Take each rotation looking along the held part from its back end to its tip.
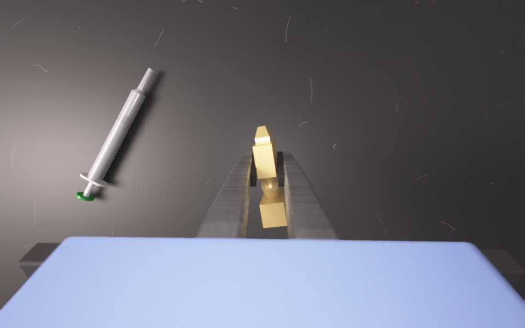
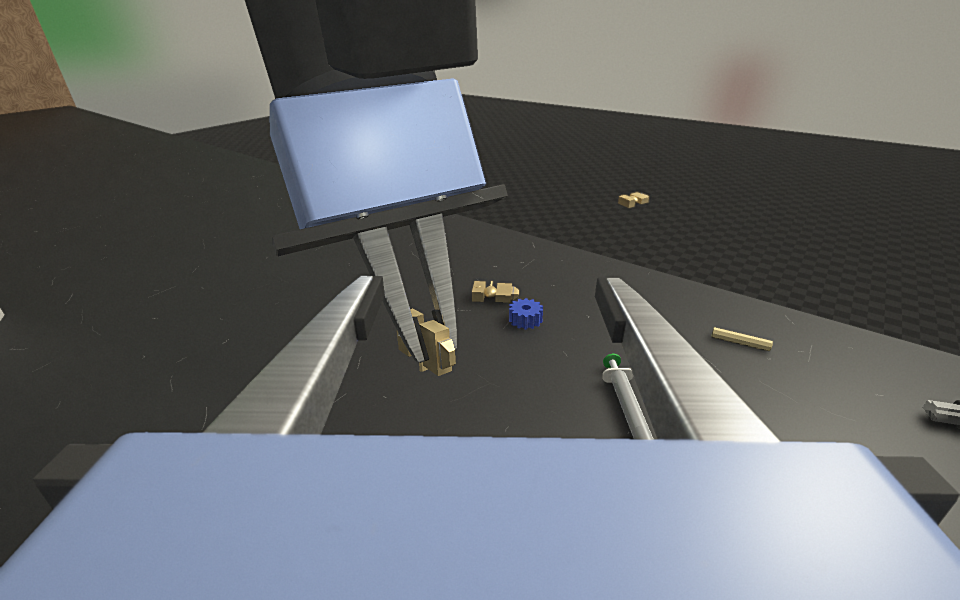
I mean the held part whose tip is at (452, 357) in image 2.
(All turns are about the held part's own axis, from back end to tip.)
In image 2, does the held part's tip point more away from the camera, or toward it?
Toward
